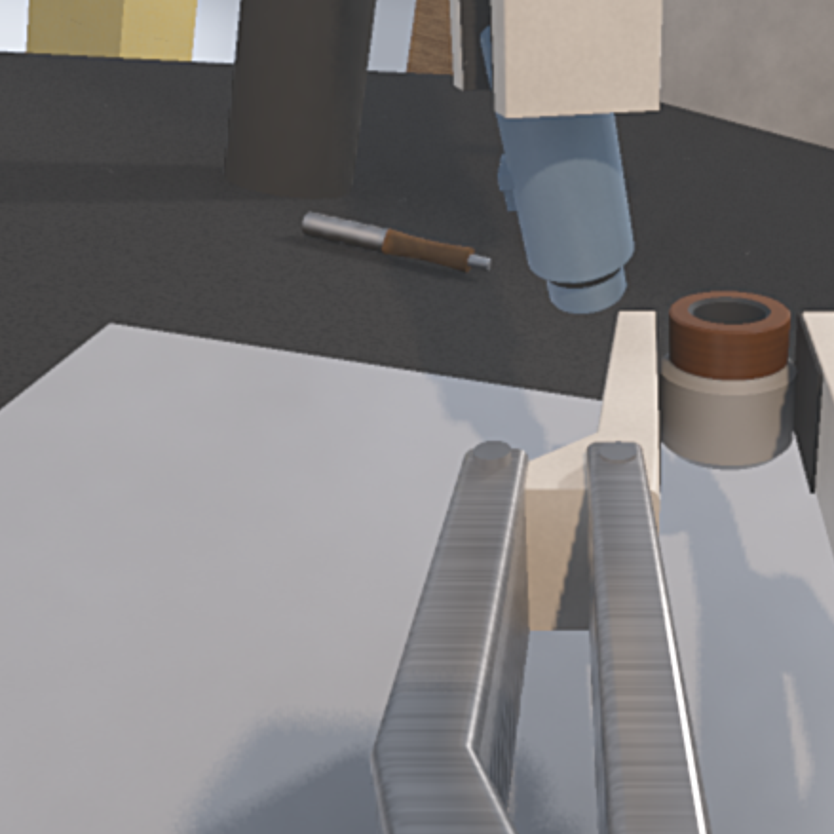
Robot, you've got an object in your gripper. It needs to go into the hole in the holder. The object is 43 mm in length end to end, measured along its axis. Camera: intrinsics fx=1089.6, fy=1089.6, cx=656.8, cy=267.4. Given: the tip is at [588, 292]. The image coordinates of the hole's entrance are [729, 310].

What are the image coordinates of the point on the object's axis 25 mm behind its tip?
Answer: [561, 147]

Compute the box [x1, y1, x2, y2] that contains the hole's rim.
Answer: [692, 298, 766, 323]

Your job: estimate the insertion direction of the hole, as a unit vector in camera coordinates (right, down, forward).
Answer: [-0.01, 0.95, 0.30]

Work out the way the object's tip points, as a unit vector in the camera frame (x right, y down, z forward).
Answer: [0.12, 0.84, 0.53]

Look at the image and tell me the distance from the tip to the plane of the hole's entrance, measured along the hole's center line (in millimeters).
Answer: 5.7 mm

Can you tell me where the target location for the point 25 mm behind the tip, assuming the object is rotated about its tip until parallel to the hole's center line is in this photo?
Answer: [587, 131]

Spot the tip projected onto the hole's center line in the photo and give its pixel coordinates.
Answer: [730, 276]

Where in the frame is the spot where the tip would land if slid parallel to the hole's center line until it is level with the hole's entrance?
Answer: [588, 327]

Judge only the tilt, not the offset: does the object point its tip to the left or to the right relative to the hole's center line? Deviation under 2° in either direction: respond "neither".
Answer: Right

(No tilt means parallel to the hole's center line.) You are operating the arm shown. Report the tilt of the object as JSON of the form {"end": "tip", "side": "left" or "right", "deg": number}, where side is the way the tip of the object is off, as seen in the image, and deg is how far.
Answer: {"end": "tip", "side": "right", "deg": 7}

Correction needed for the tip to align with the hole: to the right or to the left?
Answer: Right

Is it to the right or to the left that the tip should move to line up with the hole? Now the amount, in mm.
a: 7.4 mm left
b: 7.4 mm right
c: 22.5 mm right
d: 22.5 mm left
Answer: c

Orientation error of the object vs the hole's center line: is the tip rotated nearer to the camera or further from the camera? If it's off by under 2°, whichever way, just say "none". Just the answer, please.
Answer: Further

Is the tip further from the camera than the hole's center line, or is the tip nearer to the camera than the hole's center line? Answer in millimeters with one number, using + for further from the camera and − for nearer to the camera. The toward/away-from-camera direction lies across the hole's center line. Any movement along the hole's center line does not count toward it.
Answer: -8.8

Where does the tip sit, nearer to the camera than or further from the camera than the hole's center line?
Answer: Nearer

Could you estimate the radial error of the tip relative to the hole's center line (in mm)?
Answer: 24.1 mm
